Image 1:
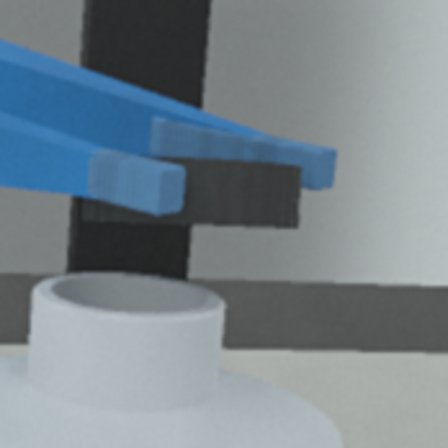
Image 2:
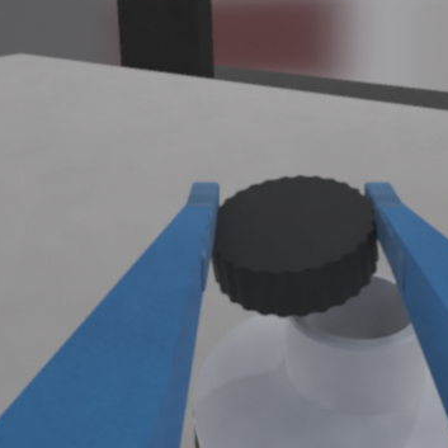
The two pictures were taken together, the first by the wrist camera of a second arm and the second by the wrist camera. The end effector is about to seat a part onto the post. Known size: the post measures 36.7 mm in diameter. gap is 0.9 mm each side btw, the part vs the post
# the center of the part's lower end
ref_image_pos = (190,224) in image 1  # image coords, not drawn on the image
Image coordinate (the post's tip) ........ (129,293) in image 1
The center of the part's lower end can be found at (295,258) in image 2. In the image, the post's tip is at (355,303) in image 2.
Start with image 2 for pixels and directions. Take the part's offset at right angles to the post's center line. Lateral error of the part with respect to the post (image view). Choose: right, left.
Left
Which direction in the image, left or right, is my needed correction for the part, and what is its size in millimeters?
Right, 15.4 mm
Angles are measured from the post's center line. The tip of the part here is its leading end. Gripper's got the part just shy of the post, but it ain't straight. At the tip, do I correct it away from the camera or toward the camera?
Toward
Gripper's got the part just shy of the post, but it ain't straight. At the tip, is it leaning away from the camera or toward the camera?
Away
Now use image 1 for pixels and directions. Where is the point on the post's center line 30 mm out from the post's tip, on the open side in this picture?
(141,136)
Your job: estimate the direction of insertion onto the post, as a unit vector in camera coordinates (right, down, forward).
[-0.07, 0.97, 0.22]
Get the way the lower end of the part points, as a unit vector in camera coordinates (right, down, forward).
[-0.04, 1.00, 0.04]
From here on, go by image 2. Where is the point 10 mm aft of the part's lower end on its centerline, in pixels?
(290,225)
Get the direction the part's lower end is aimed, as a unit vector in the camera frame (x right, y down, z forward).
[0.13, 0.94, 0.32]
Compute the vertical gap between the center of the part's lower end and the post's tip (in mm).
12.3
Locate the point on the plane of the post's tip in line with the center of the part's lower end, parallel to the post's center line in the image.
(295,301)
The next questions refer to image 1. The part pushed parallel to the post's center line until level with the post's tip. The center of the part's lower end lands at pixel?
(185,285)
